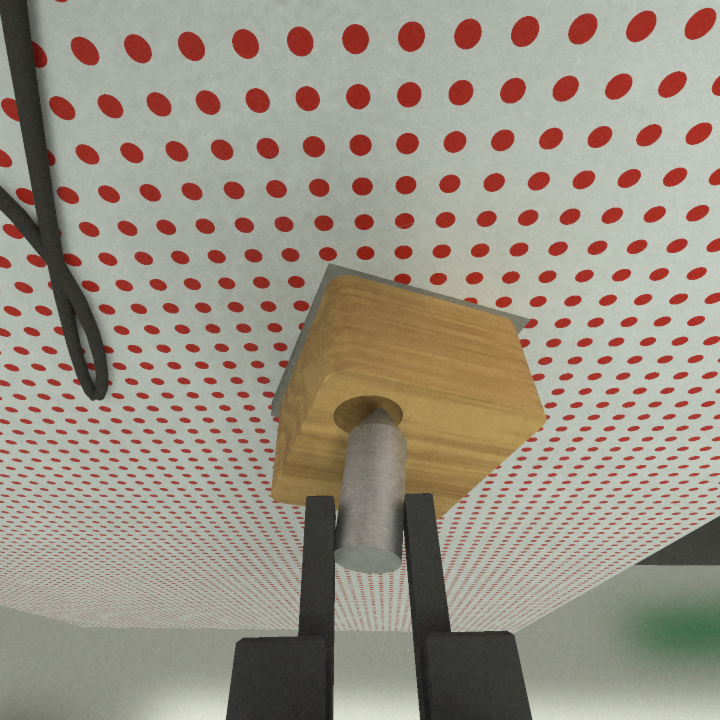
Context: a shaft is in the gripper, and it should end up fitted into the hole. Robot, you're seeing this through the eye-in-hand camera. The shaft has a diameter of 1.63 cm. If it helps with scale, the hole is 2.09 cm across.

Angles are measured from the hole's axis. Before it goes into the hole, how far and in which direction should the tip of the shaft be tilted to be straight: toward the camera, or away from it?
1.9° toward the camera

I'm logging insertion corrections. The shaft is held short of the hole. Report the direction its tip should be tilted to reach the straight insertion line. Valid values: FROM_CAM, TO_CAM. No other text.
TO_CAM

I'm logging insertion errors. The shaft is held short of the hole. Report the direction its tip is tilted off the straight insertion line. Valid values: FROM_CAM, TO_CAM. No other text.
FROM_CAM

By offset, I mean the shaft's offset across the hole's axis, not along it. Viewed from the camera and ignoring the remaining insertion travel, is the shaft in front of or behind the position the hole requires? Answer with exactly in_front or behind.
in_front

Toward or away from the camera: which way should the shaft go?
Away from the camera

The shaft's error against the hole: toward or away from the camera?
Toward

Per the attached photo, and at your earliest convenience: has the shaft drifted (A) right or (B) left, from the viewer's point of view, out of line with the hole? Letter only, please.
A

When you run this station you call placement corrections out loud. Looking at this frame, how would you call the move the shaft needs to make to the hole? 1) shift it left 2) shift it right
1

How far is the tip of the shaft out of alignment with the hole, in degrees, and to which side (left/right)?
7.1 degrees, right
